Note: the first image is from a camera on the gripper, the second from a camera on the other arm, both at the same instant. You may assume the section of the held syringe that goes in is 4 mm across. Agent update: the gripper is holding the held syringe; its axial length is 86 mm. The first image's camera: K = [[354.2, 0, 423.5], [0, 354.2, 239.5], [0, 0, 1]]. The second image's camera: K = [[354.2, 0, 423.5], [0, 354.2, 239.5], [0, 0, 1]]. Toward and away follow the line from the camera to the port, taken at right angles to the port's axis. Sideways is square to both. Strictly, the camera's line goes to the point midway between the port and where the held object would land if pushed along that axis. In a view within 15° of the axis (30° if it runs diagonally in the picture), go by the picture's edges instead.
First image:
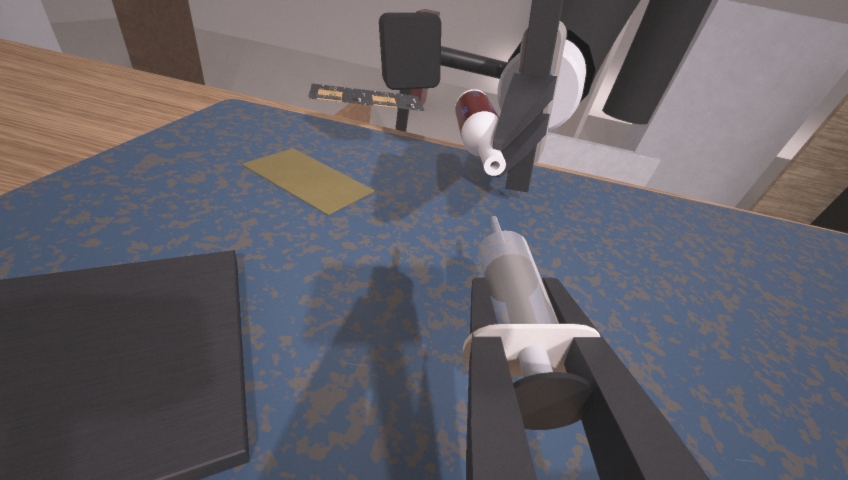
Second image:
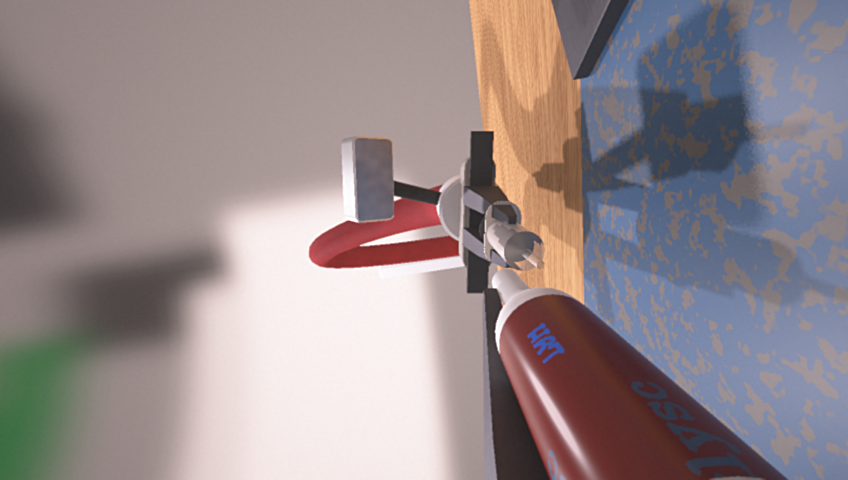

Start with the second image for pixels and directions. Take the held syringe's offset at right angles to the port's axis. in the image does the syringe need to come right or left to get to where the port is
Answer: left
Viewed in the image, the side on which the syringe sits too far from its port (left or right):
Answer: Right
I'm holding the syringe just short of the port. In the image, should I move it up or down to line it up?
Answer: down
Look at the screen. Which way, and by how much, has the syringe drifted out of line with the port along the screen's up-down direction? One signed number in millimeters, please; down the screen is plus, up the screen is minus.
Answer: -1.4 mm
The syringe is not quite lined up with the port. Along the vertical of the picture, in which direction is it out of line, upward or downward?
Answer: Upward
